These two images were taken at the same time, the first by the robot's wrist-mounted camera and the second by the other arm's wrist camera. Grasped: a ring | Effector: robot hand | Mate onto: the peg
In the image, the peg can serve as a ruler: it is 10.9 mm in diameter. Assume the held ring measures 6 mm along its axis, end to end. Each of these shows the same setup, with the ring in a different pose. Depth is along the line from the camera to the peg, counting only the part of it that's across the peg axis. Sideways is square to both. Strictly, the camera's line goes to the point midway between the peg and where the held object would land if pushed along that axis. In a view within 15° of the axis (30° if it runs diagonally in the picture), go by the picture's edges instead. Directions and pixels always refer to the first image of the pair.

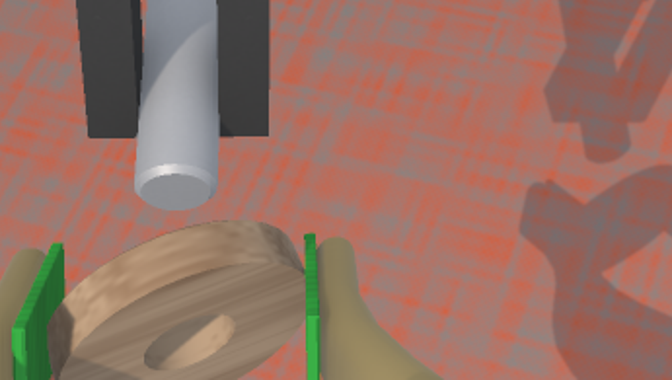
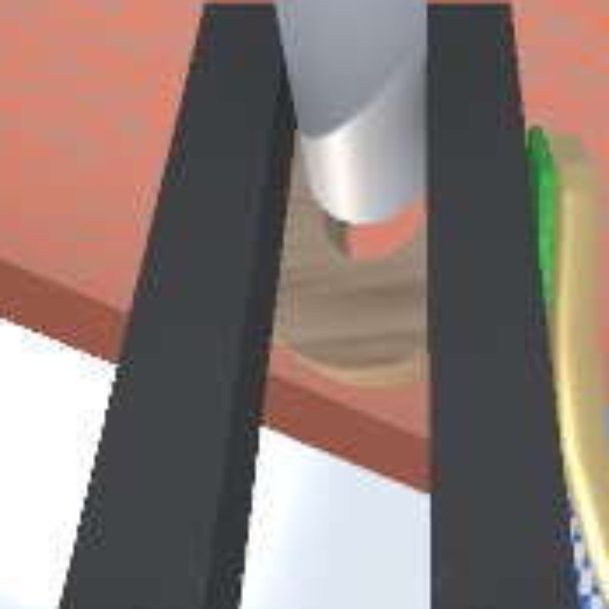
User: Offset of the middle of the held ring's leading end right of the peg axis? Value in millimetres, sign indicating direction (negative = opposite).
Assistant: 0.3

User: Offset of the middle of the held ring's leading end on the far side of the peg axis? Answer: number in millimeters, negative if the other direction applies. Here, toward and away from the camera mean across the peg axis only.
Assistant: 3.0

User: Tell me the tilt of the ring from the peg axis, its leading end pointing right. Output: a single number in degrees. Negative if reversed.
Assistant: -21

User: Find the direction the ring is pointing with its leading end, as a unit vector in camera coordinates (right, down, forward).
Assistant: [-0.43, -0.69, 0.59]

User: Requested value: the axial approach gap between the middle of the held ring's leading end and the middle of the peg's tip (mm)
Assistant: 13.6 mm

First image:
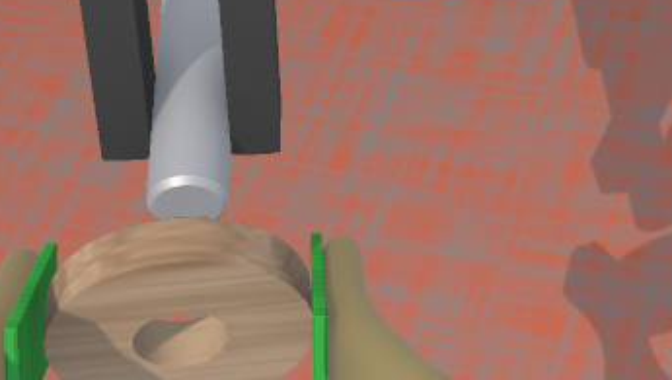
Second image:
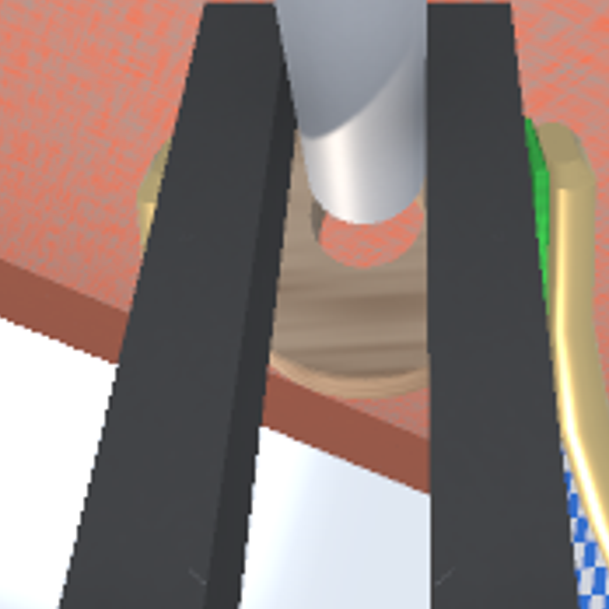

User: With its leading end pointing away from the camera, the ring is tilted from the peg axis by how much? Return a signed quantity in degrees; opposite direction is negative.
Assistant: 1

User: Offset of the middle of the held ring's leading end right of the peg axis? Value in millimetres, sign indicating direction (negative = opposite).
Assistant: -0.3

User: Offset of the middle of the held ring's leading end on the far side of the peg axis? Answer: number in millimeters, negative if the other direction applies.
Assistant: 1.8

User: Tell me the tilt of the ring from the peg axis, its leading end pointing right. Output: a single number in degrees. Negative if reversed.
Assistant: -4

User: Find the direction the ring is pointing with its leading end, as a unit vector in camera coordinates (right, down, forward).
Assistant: [-0.15, -0.66, 0.73]

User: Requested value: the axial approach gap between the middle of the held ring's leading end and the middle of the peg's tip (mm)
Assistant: 12.4 mm

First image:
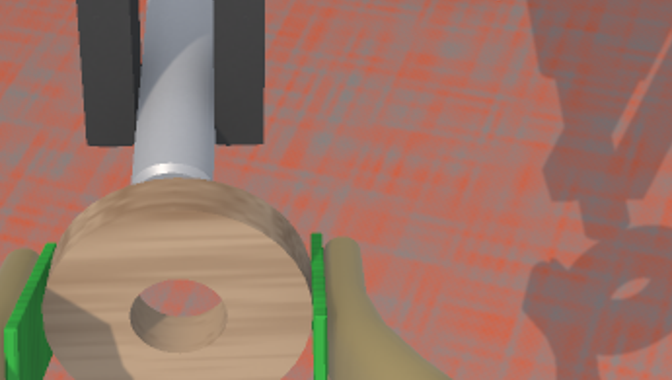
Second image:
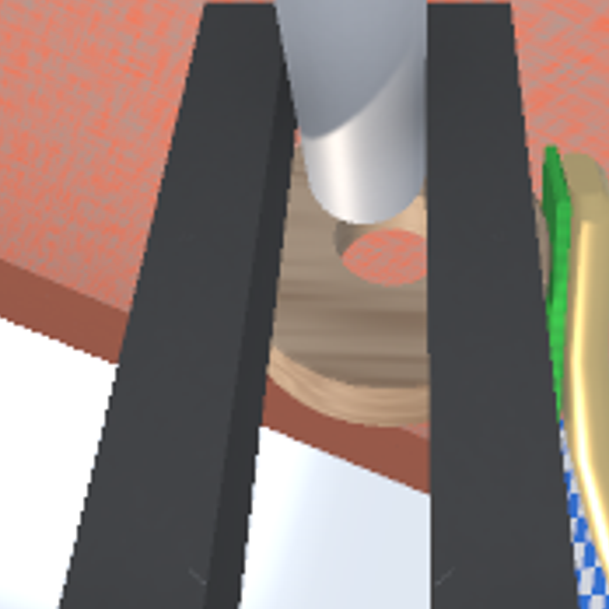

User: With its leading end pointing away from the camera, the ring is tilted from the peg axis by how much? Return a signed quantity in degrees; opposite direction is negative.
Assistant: 15

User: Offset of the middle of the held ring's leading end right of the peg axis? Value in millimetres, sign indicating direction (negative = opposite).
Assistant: 2.0

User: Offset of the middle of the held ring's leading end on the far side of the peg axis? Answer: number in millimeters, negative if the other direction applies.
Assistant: -0.4

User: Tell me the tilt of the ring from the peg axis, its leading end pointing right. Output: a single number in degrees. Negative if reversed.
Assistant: 2

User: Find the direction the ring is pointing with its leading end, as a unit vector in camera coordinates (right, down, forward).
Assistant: [-0.08, -0.45, 0.89]

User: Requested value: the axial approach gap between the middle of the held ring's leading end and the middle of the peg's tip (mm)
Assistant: 13.8 mm

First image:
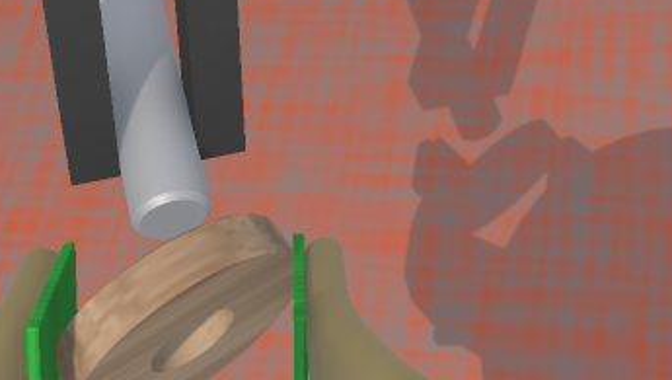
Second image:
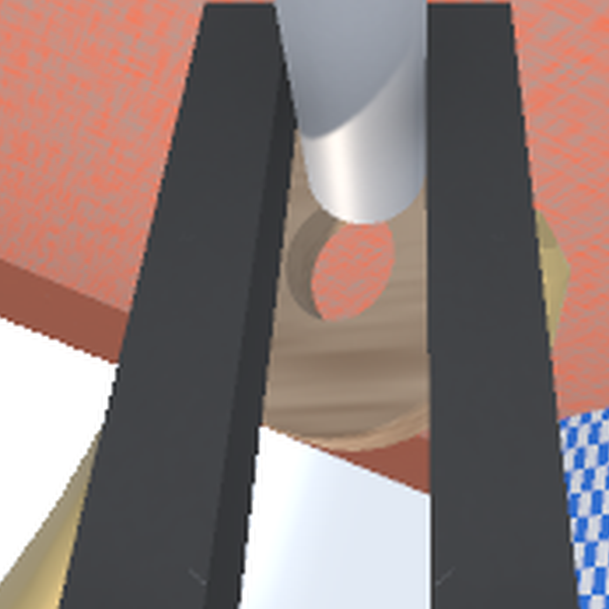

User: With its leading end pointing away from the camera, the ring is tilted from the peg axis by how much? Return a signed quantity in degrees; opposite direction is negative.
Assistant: -7

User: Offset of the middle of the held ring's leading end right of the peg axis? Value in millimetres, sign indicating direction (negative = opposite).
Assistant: -3.0

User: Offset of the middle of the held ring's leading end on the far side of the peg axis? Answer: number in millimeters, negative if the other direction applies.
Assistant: -3.2

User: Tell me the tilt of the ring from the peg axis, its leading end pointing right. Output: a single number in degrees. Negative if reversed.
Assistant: -19

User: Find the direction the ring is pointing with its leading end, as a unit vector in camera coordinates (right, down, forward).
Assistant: [-0.59, -0.67, 0.44]

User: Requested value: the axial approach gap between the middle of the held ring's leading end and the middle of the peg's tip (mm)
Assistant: 13.2 mm

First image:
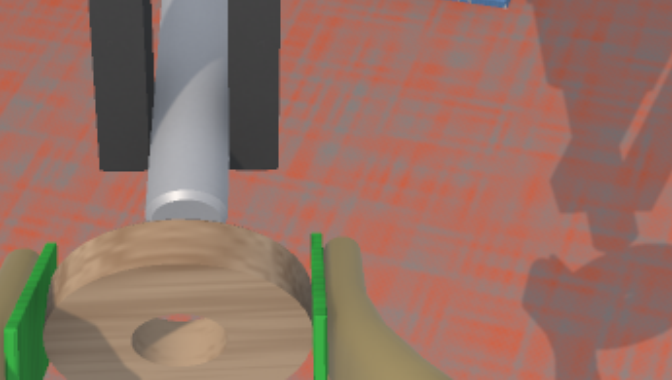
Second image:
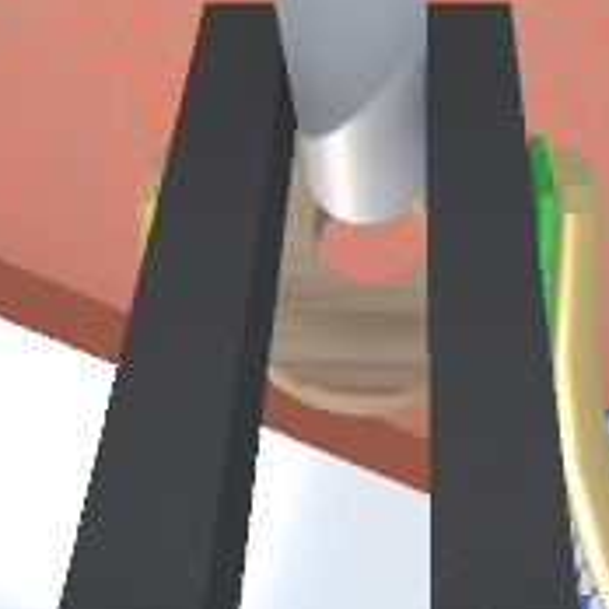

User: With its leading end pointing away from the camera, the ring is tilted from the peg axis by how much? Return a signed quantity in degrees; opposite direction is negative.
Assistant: 0

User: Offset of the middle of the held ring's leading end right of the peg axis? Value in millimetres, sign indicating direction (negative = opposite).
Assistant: 0.0

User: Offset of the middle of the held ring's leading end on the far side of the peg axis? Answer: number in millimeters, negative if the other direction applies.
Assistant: 0.0

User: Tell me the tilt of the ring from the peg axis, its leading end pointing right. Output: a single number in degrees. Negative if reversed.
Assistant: 0

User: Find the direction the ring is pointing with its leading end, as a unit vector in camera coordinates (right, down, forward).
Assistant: [-0.08, -0.67, 0.74]

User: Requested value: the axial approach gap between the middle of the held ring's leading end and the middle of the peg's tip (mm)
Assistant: 11.4 mm

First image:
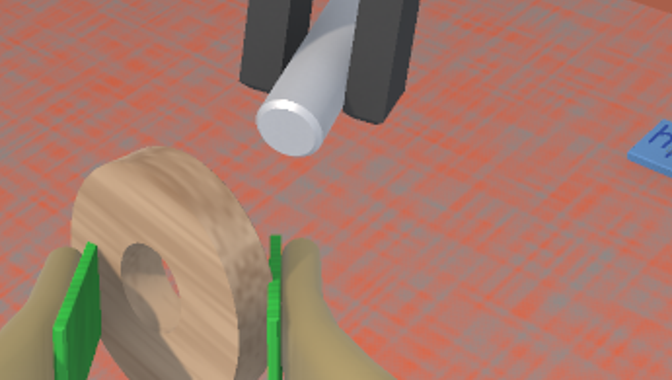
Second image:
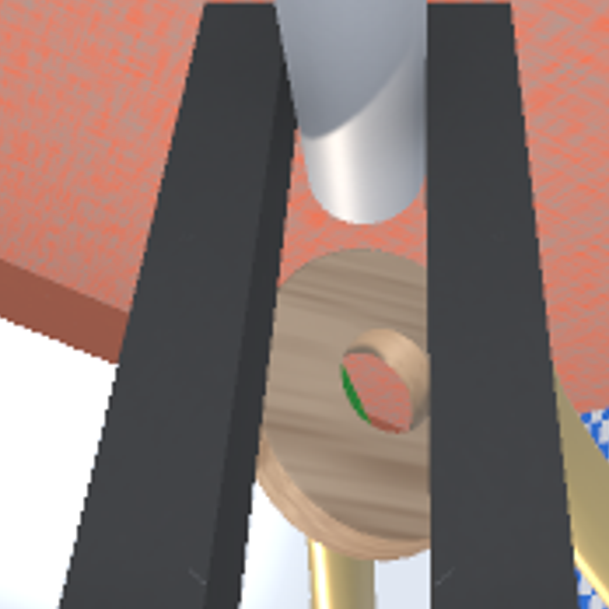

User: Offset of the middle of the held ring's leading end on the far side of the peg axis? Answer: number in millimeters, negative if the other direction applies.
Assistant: -7.8

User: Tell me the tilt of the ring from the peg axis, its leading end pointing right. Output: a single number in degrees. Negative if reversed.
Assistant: 27

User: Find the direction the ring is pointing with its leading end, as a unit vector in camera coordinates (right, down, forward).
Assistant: [0.65, -0.21, 0.73]

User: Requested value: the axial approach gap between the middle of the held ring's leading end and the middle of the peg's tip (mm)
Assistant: 36.5 mm
